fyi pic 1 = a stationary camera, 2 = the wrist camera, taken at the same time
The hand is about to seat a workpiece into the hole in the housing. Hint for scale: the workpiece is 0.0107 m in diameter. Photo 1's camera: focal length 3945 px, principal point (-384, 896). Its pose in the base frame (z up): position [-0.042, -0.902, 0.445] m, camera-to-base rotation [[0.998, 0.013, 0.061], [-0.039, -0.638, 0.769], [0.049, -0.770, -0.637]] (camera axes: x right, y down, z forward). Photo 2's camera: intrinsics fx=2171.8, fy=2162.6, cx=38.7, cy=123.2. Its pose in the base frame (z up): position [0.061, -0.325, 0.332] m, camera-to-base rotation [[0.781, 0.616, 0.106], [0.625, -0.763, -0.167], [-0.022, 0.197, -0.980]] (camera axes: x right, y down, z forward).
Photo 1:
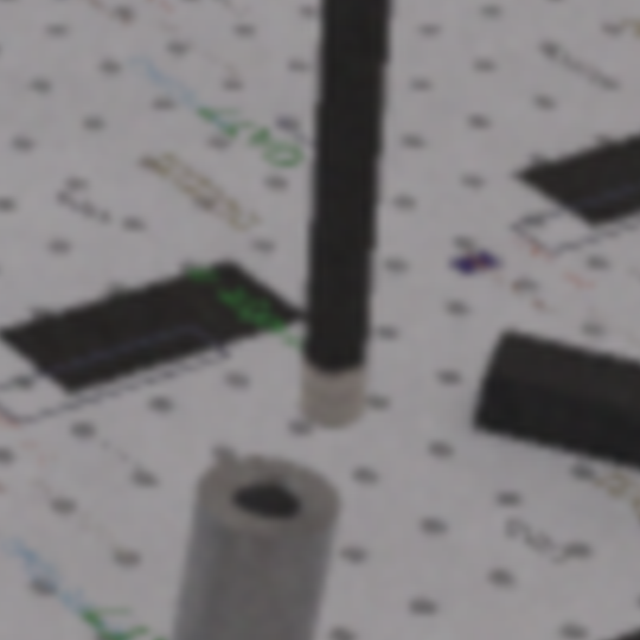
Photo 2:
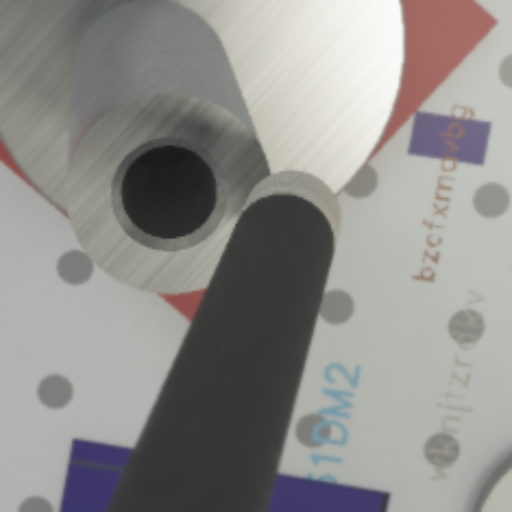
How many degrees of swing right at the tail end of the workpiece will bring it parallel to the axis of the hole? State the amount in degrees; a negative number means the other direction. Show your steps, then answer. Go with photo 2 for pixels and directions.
Leading end at (293, 215)
50 mm back along its center line: (246, 347)
If it were straight, that would be at (345, 350)
The difference has a component of 98.7 px left
At about 11.37 px/mm, that's 98.7 / 11.37 = 8.7 mm
Its tail end leans asin(8.7 / 50) = 10° that way, so its leading end points right
Final answer: 10
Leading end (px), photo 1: (331, 412)
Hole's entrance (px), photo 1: (268, 495)
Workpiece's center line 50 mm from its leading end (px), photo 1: (346, 162)
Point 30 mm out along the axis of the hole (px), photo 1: (297, 339)
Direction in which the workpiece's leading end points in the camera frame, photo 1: [0.08, 0.69, 0.72]
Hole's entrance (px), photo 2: (169, 194)
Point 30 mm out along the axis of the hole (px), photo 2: (180, 261)
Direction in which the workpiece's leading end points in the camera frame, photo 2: [0.20, -0.19, 0.96]
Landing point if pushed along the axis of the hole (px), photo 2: (284, 192)
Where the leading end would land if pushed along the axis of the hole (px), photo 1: (320, 468)

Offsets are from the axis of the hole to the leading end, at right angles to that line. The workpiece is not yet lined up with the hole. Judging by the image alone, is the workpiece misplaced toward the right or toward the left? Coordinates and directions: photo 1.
Toward the right

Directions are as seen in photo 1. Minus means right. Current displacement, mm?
-7.5 mm

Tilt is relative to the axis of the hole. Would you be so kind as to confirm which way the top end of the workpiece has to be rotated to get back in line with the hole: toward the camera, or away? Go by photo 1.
Away

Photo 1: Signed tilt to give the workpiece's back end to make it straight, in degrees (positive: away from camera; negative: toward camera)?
+8°
